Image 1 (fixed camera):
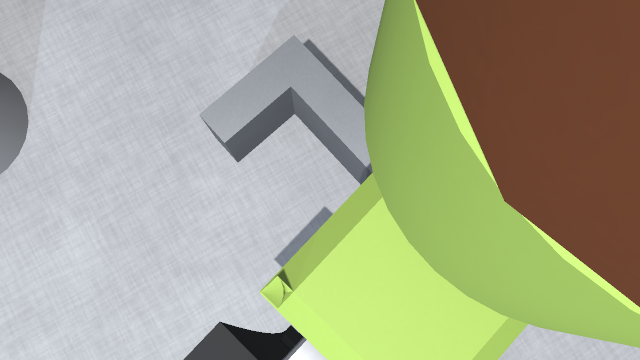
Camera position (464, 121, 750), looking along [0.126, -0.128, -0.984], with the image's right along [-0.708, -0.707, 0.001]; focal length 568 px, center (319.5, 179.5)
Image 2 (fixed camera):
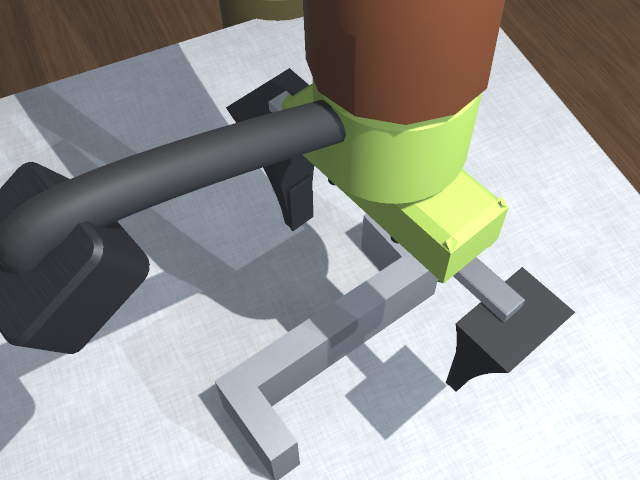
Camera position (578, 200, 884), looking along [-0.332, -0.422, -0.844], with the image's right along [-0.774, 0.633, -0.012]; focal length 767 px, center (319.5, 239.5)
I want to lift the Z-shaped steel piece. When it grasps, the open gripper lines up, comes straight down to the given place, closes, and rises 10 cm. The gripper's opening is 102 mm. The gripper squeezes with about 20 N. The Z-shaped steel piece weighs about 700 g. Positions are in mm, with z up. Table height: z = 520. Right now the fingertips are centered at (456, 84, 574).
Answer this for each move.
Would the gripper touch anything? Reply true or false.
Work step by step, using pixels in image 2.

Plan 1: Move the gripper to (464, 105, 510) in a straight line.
Path of the gripper's tip: (375, 294) to (384, 389)
Height above the table: 54 mm to -10 mm
After 58 mm, a finger hits the table at (307, 314).
Answer: true
